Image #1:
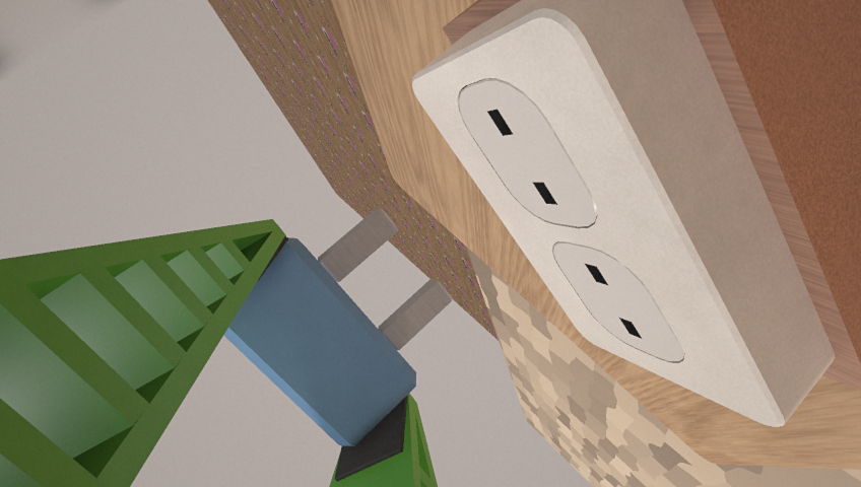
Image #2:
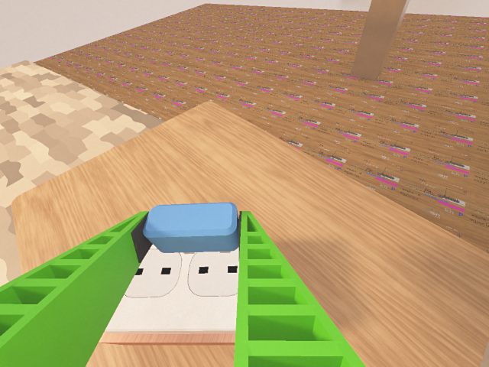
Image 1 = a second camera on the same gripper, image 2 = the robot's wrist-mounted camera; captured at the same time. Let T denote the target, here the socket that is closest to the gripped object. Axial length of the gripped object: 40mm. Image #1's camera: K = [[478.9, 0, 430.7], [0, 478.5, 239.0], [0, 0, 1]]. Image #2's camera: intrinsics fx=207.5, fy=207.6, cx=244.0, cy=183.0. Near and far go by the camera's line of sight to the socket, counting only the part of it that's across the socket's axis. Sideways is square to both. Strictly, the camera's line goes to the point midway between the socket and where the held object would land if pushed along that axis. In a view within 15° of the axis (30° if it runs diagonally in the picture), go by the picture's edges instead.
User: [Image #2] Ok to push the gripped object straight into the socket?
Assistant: Yes. It's lined up and straight, so push it straight in.
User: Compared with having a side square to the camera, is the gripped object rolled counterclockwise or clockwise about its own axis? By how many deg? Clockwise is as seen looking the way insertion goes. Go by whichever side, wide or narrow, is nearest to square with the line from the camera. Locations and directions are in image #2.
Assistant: clockwise, 32°
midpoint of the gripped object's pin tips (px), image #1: (416, 254)
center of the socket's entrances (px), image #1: (523, 159)
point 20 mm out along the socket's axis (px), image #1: (466, 210)
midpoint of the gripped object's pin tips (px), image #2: (207, 250)
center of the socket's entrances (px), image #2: (217, 269)
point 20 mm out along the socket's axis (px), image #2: (212, 260)
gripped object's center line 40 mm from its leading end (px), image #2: (190, 217)
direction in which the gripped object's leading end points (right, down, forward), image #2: [0.07, 0.64, 0.76]
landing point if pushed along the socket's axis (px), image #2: (218, 269)
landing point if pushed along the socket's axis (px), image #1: (522, 158)
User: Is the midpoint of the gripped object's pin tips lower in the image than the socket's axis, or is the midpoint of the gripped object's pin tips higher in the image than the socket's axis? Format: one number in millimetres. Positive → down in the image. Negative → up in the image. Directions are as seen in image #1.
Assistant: 0
